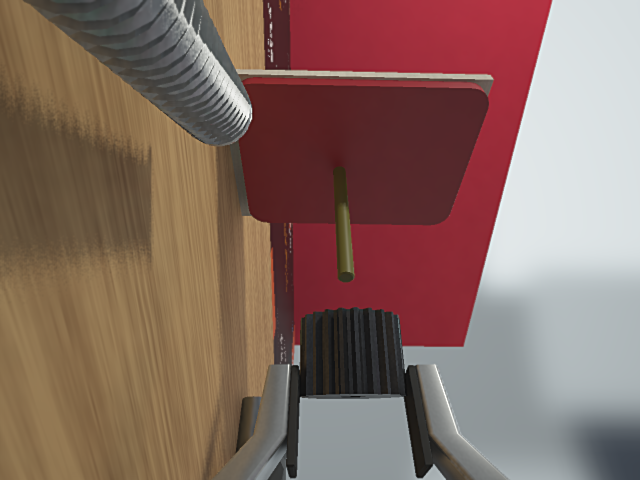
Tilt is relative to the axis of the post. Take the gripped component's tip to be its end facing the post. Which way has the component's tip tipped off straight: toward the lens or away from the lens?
Toward the lens, by 18.8°.
